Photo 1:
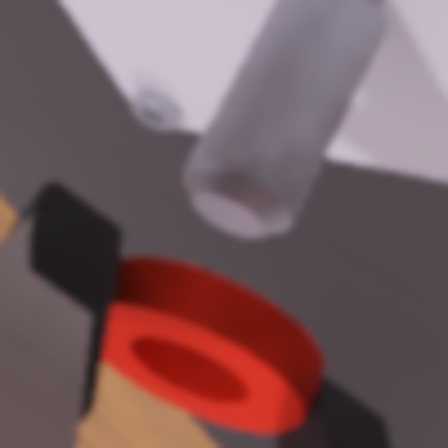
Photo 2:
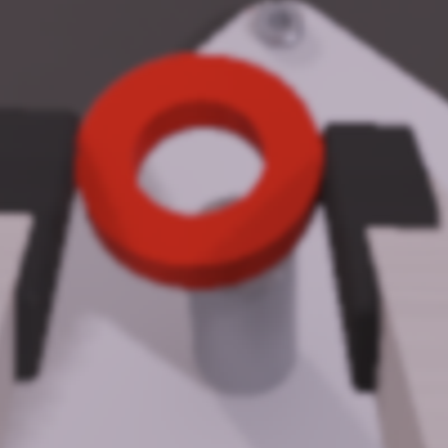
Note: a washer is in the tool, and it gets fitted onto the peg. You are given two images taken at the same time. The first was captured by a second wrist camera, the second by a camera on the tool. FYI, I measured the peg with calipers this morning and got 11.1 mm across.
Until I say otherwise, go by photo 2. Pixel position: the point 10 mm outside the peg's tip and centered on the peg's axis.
(235, 174)
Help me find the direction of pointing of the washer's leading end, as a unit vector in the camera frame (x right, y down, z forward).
[0.06, 0.60, 0.79]
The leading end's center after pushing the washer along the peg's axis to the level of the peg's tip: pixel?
(207, 240)
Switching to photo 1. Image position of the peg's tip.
(228, 215)
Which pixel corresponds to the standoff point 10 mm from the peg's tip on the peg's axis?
(180, 308)
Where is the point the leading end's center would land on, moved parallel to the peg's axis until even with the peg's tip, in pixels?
(258, 230)
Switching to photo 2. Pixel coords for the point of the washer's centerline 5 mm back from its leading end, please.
(198, 156)
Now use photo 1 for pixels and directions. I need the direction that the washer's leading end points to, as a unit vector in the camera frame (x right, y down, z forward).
[0.39, -0.81, 0.45]
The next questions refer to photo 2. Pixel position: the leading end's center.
(202, 184)
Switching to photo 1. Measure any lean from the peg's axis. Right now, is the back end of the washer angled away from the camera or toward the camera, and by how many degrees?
Toward the camera, 2 degrees
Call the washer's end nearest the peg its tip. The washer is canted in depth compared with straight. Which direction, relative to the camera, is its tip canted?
Away from the camera
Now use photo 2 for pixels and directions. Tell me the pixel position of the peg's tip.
(238, 232)
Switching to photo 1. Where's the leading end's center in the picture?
(212, 321)
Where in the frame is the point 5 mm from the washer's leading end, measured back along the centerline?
(189, 369)
